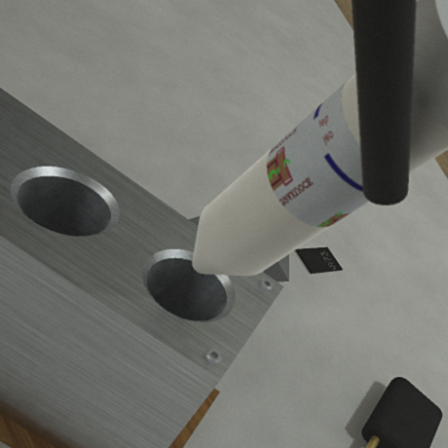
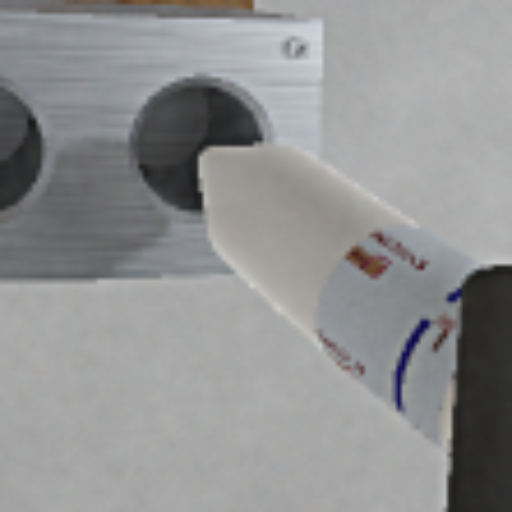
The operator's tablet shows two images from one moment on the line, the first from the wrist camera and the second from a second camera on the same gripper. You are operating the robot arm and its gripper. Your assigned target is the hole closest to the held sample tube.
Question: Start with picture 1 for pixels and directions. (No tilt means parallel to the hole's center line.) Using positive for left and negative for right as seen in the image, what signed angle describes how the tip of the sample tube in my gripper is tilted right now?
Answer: 12°
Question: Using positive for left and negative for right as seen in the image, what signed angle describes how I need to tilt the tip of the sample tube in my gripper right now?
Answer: -12°
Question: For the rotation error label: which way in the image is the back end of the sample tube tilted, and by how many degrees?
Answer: Right, 12°
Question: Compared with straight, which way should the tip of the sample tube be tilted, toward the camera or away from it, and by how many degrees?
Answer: Toward the camera, 15°
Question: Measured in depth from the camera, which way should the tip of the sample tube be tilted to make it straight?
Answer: Toward the camera
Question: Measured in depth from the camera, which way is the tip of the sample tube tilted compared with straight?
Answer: Away from the camera
